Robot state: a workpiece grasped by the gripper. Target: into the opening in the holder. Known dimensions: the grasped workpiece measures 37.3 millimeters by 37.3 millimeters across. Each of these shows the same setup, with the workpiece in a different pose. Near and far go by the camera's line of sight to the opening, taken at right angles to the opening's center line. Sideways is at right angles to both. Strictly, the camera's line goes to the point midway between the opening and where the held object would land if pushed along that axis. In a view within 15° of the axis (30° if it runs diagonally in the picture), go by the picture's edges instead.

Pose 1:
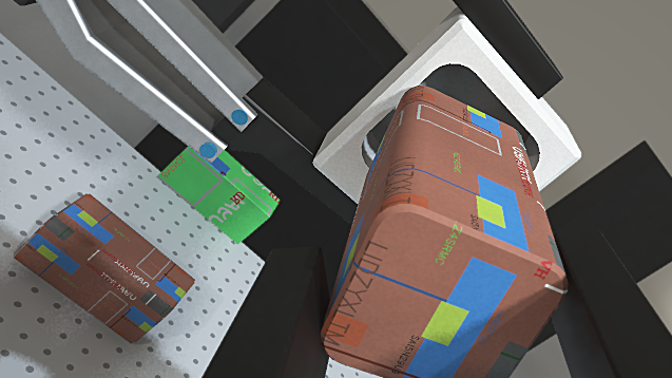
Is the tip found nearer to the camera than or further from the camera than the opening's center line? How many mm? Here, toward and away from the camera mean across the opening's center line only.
Further, 1.8 mm
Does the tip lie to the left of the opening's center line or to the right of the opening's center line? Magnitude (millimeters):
Left, 2.3 mm

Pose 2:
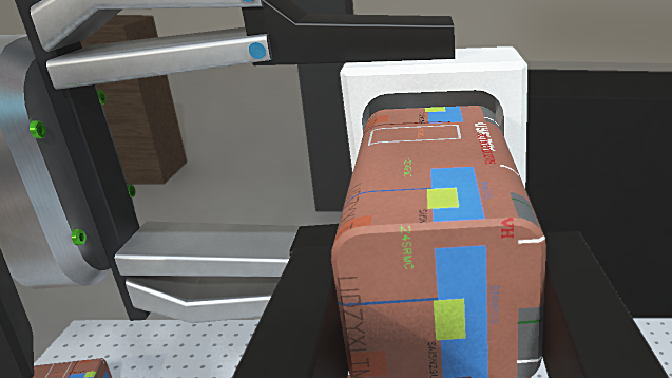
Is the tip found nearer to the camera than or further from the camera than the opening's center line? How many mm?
Nearer, 0.3 mm
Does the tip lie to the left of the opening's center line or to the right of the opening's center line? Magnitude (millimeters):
Left, 0.5 mm

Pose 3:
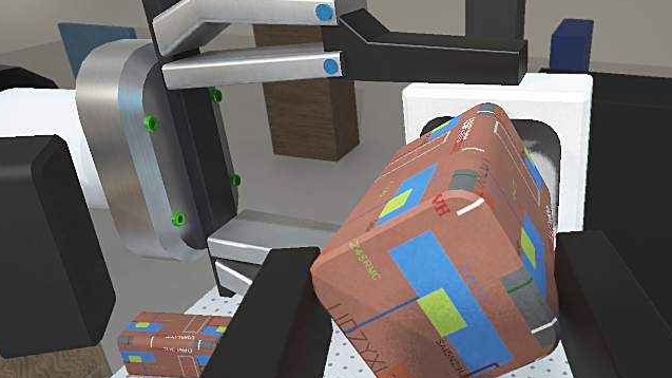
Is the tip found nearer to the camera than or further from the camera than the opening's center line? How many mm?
Nearer, 0.3 mm
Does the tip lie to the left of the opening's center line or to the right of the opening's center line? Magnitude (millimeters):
Left, 5.4 mm

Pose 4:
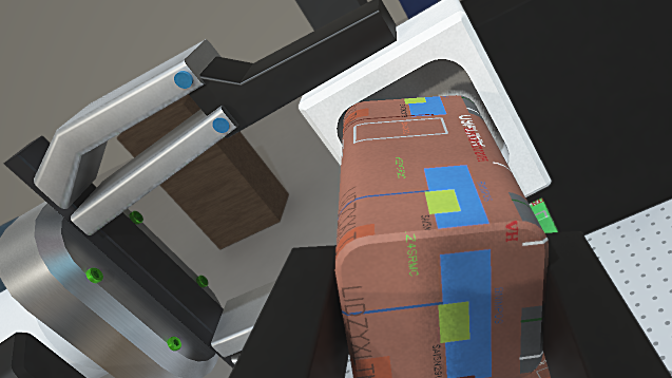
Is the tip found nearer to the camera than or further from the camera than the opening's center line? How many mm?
Further, 1.5 mm
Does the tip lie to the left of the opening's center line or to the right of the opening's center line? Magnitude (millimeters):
Left, 3.6 mm

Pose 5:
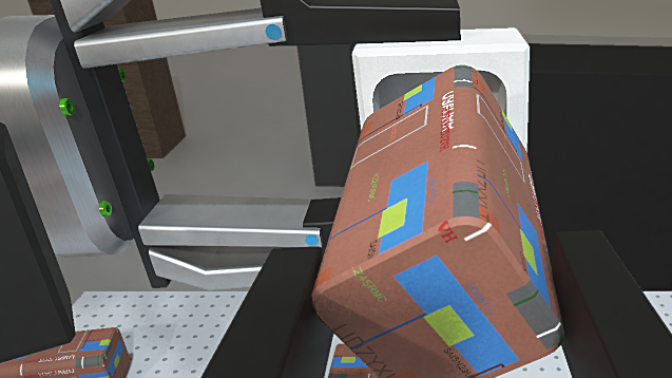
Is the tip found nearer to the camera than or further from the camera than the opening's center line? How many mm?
Nearer, 6.1 mm
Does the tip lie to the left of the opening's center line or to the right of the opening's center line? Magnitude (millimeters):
Right, 1.2 mm

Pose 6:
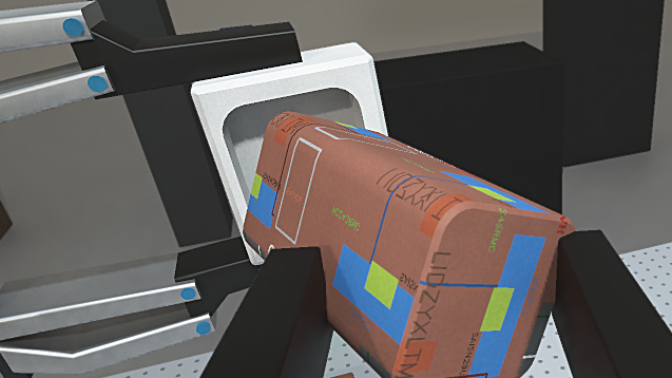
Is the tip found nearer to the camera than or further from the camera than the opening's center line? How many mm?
Nearer, 2.6 mm
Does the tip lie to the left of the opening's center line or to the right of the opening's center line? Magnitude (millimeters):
Right, 1.6 mm

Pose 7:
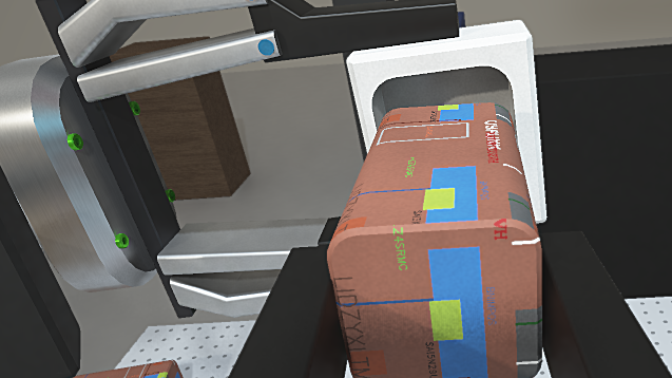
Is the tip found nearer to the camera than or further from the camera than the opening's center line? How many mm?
Further, 4.3 mm
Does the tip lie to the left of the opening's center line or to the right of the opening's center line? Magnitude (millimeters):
Right, 0.8 mm

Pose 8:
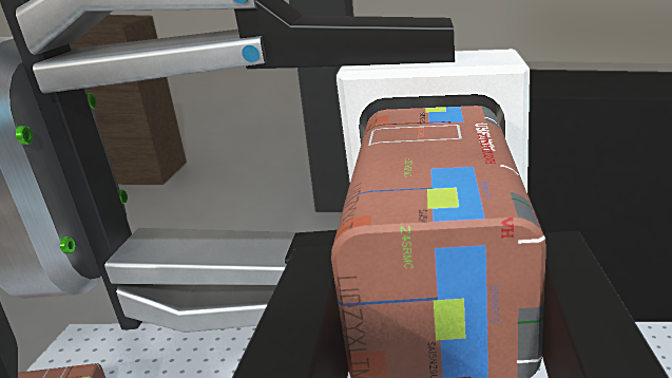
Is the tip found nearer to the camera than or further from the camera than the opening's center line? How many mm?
0.0 mm
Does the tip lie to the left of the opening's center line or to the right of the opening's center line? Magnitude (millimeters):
0.0 mm
